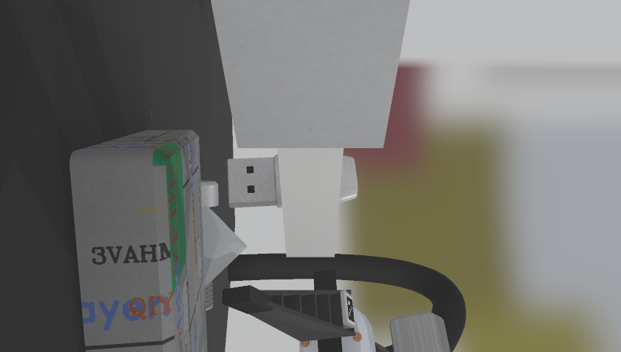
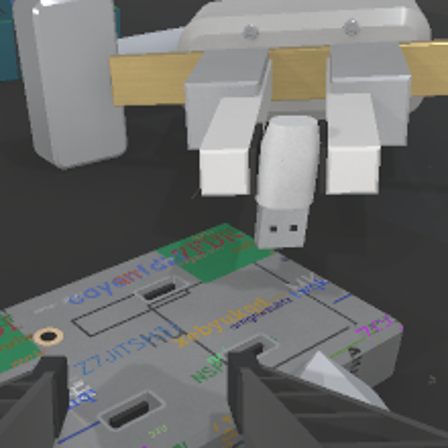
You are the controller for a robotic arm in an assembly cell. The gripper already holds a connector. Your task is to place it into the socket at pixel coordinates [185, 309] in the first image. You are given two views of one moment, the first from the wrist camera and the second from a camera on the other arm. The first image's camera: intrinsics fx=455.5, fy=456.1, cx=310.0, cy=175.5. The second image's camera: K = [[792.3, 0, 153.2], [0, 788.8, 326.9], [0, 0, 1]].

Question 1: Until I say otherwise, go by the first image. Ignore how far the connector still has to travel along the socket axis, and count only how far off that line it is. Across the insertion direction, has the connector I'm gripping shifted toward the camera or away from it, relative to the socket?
It has shifted away from the camera.
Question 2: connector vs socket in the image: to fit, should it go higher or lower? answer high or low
low
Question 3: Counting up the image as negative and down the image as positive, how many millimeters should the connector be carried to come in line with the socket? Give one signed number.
+30.2 mm
